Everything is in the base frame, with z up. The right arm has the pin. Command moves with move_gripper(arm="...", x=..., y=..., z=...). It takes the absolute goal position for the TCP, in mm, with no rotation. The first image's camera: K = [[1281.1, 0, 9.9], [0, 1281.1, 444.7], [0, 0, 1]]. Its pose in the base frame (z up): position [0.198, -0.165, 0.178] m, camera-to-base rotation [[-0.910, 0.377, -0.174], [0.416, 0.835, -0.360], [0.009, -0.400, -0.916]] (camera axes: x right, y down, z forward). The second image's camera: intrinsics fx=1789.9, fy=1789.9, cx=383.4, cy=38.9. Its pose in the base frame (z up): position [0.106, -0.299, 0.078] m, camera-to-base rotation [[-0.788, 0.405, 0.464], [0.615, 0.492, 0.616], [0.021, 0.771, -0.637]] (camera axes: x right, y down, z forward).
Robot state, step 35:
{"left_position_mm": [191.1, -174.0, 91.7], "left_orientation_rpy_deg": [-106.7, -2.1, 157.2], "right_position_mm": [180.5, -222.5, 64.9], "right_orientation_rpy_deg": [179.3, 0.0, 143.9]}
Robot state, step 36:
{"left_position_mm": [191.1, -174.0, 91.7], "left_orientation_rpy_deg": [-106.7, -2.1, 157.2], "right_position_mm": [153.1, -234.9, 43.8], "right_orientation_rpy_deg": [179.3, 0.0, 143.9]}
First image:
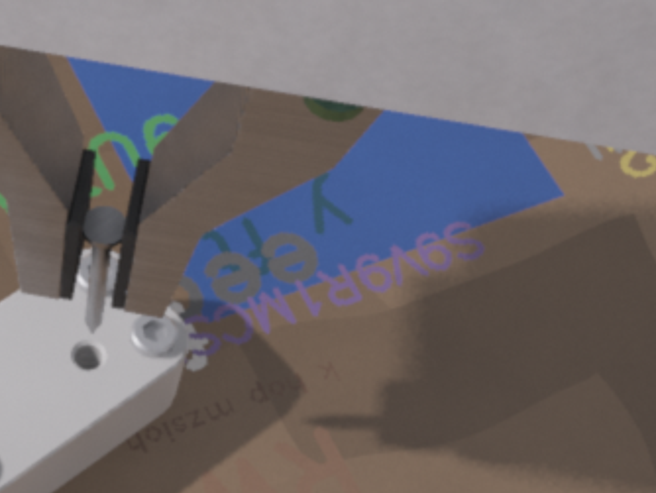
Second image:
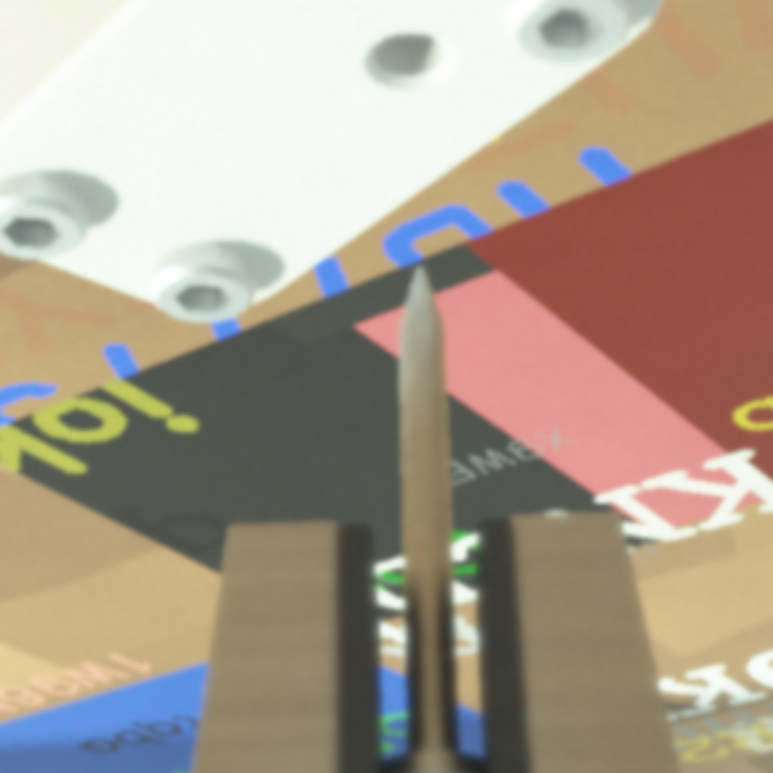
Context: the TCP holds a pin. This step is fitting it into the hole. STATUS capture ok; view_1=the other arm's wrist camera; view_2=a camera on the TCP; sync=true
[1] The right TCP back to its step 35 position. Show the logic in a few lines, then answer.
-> Now at [153.1, -234.9, 43.8]
Move by [27.4, 12.4, 21.1]
x: 153.1 + 27.4 = 180.5
y: -234.9 + 12.4 = -222.5
z: 43.8 + 21.1 = 64.9
Final answer: move_gripper(arm="right", x=180.5, y=-222.5, z=64.9)
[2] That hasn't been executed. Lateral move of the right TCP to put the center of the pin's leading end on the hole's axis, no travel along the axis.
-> move_gripper(arm="right", x=151.7, y=-237.2, z=43.8)
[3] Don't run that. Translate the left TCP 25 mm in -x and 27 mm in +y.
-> move_gripper(arm="left", x=166.1, y=-147.0, z=91.7)
